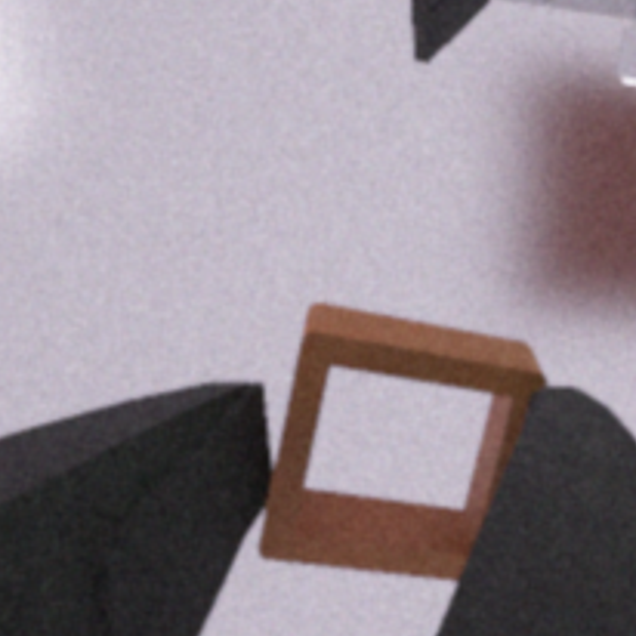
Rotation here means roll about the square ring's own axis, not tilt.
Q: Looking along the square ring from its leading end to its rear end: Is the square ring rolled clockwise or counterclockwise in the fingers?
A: counterclockwise
